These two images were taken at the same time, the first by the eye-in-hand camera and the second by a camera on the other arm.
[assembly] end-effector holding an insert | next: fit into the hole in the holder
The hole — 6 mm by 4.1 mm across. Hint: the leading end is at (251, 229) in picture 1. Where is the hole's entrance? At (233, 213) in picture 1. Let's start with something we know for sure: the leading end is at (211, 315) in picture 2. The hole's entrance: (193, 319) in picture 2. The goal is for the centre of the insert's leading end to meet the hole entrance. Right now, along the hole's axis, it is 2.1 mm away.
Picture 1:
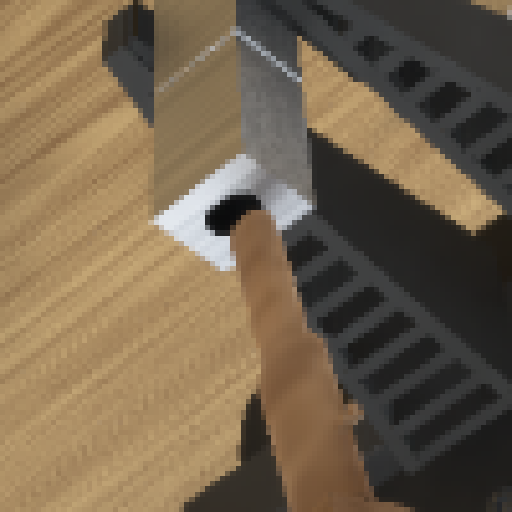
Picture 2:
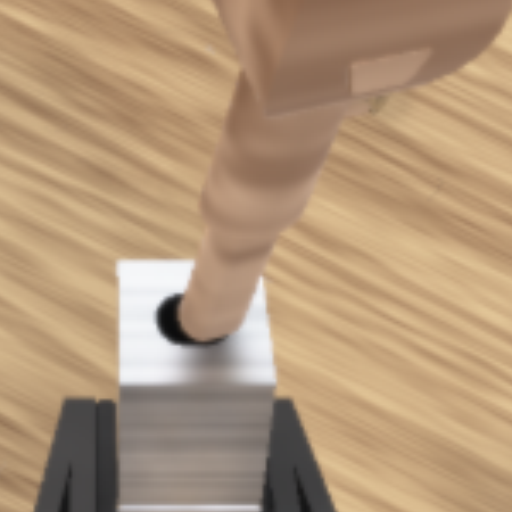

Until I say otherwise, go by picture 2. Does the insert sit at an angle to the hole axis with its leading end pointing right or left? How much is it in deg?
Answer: left, 8 degrees
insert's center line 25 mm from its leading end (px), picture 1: (317, 456)
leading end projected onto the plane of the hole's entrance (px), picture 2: (210, 332)
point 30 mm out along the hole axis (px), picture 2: (210, 43)
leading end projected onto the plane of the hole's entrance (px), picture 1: (250, 212)
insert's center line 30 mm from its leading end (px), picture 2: (298, 78)
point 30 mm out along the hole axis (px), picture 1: (245, 497)

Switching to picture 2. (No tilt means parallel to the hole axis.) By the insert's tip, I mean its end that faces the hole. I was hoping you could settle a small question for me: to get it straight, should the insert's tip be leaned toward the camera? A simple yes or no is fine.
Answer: Yes

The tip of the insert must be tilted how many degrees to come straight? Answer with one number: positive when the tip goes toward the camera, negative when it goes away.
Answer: +5°

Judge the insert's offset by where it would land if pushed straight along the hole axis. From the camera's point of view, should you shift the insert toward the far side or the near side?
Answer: The far side

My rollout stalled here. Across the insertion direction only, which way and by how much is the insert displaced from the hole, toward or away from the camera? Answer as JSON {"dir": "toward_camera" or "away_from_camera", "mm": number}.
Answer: {"dir": "toward_camera", "mm": 0.8}

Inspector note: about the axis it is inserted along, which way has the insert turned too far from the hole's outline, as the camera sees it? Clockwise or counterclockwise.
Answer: counterclockwise

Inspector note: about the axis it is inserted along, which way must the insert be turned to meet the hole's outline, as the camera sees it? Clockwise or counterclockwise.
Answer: clockwise
